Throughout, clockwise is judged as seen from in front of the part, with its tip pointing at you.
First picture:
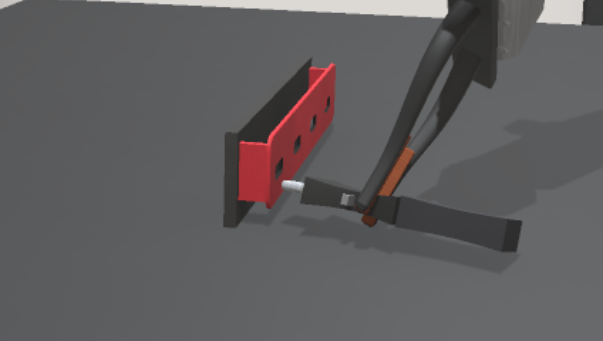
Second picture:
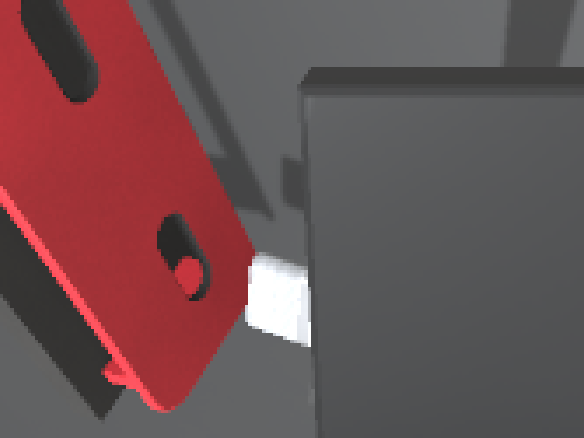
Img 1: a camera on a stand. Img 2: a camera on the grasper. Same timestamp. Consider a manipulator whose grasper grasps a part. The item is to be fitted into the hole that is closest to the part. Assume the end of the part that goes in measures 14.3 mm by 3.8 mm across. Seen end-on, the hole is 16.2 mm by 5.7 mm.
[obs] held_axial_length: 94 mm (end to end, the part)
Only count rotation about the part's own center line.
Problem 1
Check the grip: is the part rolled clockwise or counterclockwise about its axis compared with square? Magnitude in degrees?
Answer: Clockwise, 13°

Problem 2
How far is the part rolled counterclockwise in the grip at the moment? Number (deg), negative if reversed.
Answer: -13

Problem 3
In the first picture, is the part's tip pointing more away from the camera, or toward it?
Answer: Away
